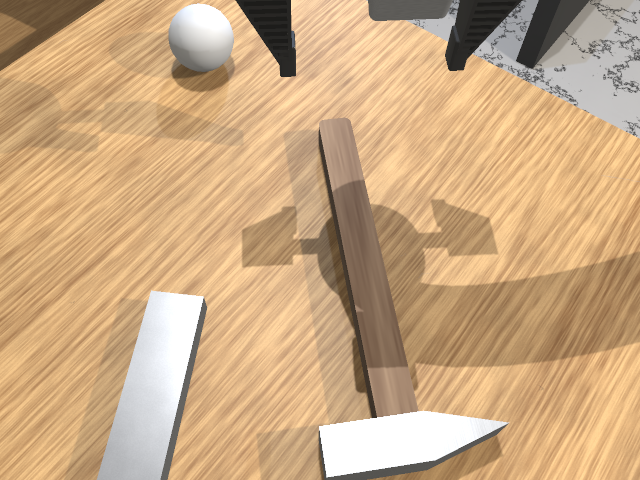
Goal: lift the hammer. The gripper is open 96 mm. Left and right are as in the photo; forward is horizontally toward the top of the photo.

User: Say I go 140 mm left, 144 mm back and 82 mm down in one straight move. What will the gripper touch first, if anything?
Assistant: Nothing
